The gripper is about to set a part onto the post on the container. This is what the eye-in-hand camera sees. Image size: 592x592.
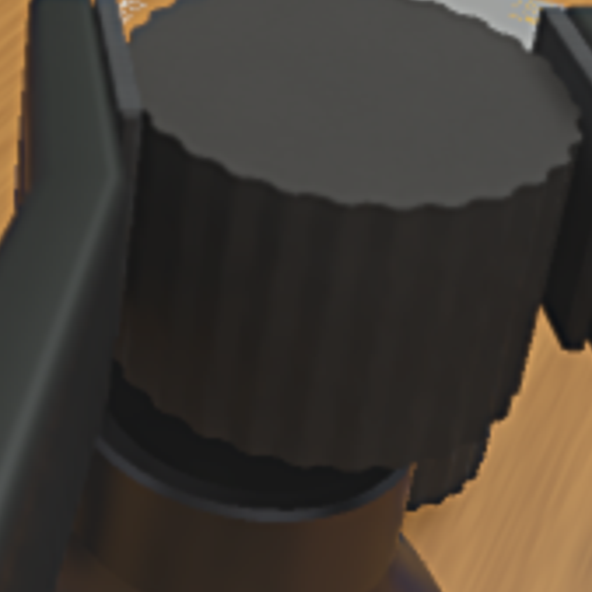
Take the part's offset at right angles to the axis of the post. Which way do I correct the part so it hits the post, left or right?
left
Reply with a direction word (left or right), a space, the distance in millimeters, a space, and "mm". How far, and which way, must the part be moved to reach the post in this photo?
left 4.6 mm
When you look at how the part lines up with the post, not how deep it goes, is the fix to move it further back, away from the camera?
No
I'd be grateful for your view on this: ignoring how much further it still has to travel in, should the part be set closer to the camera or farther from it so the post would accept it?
closer
